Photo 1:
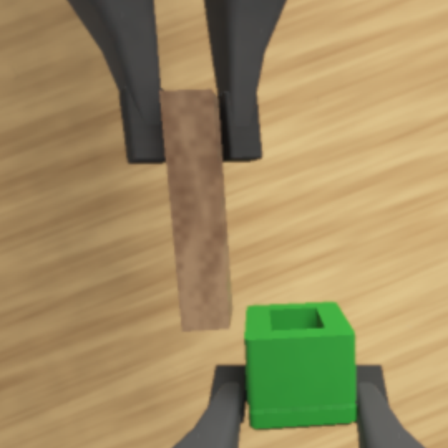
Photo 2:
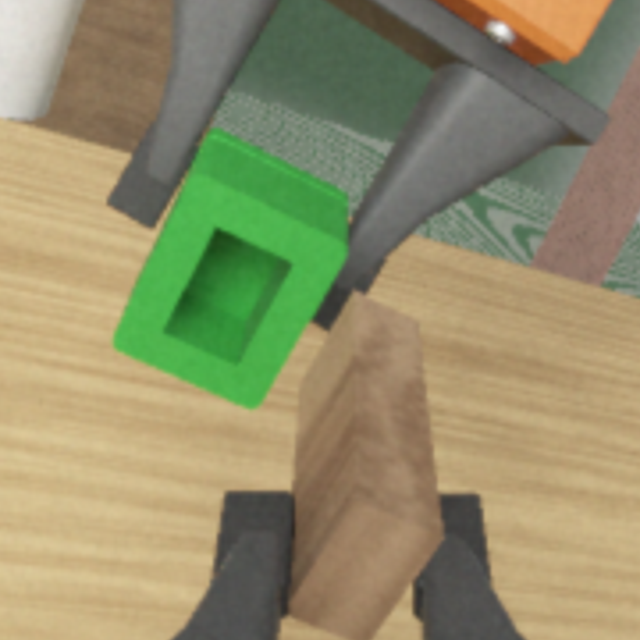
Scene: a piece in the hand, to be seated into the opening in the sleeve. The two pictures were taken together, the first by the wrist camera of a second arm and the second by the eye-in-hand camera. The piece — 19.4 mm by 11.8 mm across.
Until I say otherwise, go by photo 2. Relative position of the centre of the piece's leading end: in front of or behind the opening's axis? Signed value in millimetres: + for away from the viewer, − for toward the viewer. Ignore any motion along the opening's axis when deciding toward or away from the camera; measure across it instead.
6.5

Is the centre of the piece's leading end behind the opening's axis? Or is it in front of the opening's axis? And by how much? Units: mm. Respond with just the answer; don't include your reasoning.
behind, 6.5 mm

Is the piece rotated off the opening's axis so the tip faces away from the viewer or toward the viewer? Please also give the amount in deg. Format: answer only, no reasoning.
0°

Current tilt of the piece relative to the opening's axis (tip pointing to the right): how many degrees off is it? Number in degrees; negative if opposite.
0

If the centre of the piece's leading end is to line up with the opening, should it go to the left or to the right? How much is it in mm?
left, 22.3 mm

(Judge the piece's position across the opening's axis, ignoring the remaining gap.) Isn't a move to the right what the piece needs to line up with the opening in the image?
No

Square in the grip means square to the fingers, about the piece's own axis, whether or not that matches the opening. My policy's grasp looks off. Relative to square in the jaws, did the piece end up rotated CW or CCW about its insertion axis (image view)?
CW

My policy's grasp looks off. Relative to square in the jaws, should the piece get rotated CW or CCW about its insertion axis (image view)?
CCW

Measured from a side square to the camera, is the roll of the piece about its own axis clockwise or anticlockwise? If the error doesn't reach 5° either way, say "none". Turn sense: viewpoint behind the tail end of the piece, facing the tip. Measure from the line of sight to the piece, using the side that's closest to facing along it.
clockwise
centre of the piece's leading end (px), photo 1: [209, 320]
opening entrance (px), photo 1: [295, 318]
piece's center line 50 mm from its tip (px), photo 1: [193, 123]
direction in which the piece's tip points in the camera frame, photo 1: [0.04, 0.97, 0.23]
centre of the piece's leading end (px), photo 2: [358, 352]
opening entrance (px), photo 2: [227, 298]
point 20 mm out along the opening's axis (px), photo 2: [212, 358]
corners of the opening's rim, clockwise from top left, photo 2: [216, 226], [294, 263], [237, 366], [161, 332]
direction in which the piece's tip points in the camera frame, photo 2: [0.00, -0.46, 0.89]
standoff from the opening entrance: 1.2 mm
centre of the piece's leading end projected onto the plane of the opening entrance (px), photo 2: [358, 348]
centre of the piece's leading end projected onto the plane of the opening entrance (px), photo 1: [209, 324]
